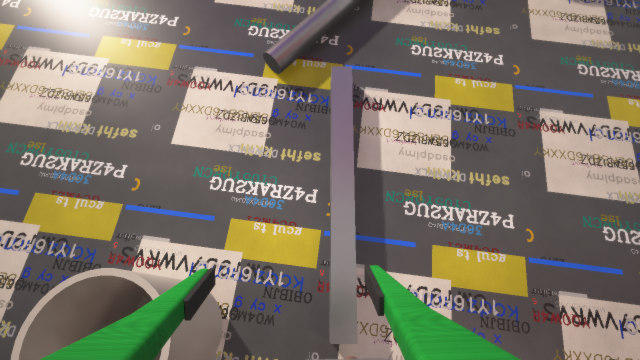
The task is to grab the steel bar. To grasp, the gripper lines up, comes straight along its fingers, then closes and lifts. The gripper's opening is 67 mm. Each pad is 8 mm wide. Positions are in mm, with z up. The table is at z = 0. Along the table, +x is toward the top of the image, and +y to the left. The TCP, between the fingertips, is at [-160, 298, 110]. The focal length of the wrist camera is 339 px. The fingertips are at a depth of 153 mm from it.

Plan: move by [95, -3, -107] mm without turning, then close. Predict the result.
A finger hits the steel bar on the way in.

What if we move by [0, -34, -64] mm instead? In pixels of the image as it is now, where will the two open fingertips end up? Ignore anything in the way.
[297, 283] and [403, 281]

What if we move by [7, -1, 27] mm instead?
[200, 251] and [375, 248]

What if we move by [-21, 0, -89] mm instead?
[247, 316] and [346, 314]

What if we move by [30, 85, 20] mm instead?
[3, 197] and [166, 195]

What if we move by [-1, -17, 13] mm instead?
[247, 276] and [407, 273]

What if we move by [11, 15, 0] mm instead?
[184, 251] and [330, 248]

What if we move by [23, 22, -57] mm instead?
[209, 244] and [315, 242]

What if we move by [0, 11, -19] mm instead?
[202, 278] and [336, 276]
